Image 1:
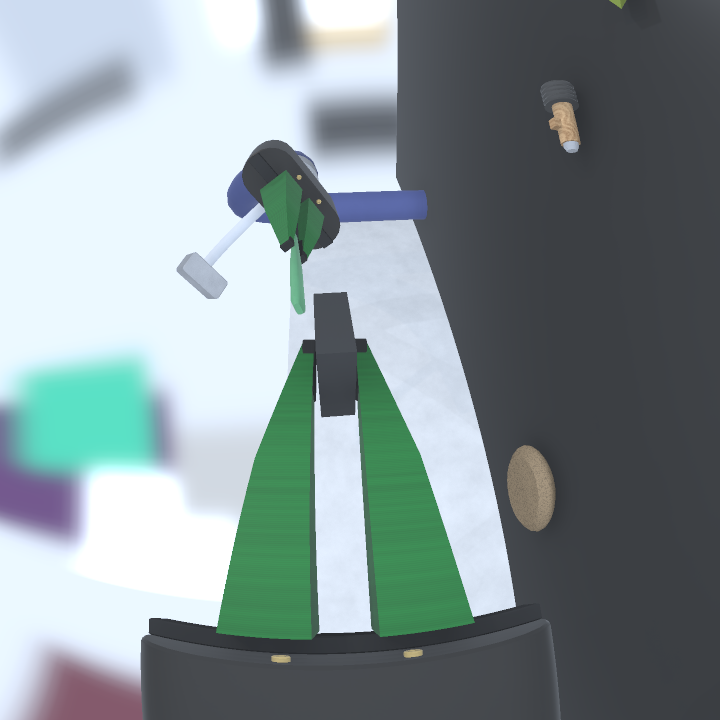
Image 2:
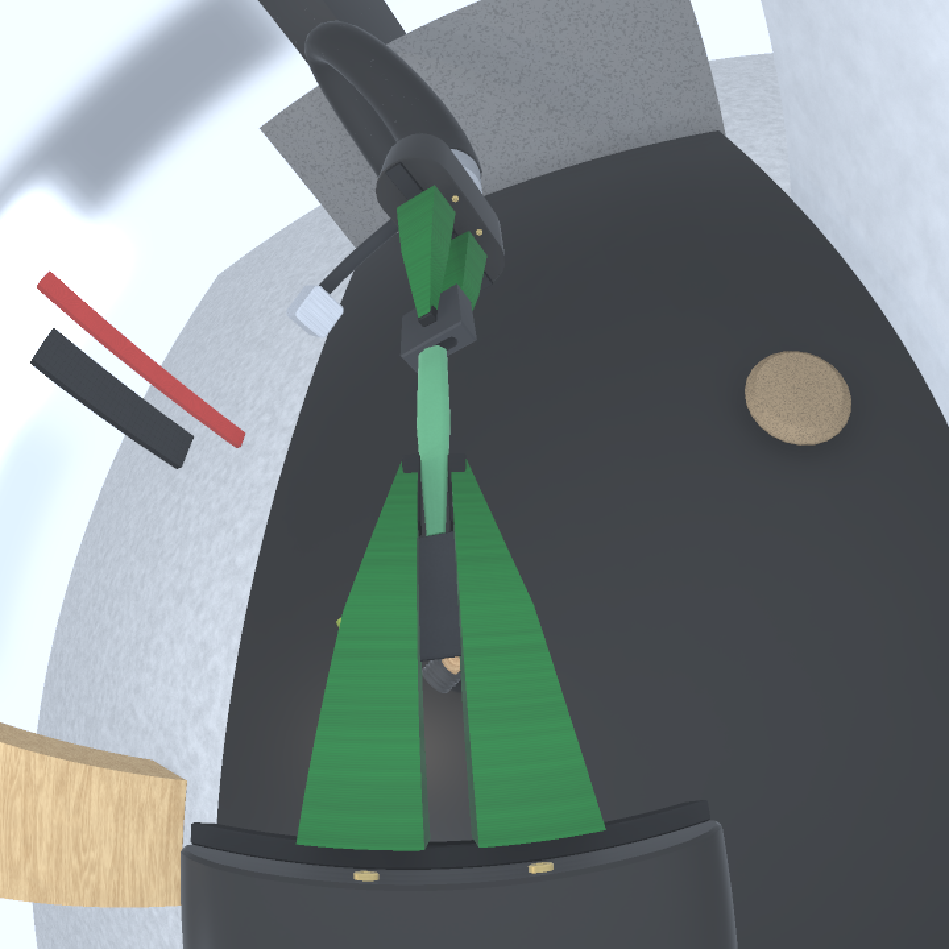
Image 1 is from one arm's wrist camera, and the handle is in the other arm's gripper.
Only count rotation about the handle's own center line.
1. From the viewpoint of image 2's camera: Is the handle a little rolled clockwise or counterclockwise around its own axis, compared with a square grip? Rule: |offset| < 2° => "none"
Counterclockwise
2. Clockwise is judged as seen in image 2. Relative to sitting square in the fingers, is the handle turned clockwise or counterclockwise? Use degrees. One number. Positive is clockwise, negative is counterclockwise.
-17
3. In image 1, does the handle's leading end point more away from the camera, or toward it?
Toward
